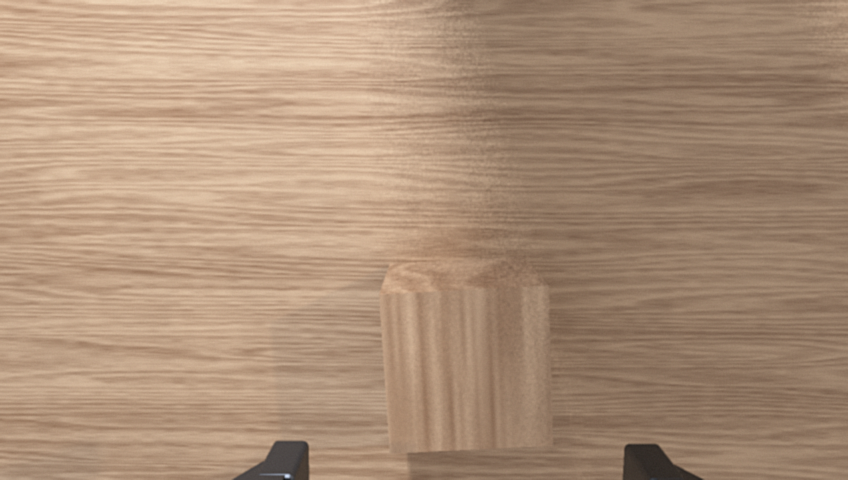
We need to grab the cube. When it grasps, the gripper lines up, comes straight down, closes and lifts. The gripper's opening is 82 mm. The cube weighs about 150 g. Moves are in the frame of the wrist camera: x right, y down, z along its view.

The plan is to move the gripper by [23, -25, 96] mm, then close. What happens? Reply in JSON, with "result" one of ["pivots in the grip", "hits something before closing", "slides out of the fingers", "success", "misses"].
{"result": "hits something before closing"}
